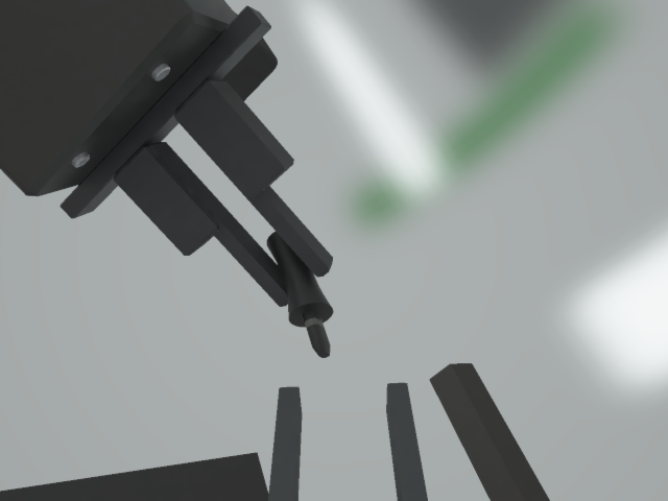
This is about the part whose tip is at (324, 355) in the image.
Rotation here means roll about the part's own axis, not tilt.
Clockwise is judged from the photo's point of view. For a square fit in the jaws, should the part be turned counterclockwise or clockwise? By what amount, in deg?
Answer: Counterclockwise, 10°
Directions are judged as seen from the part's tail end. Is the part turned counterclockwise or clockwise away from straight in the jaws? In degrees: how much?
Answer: Counterclockwise, 10°
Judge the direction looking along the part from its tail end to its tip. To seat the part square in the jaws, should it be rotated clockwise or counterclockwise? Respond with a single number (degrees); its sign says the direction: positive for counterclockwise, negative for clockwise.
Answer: -10
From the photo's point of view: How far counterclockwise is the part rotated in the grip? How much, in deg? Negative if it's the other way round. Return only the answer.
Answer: -10
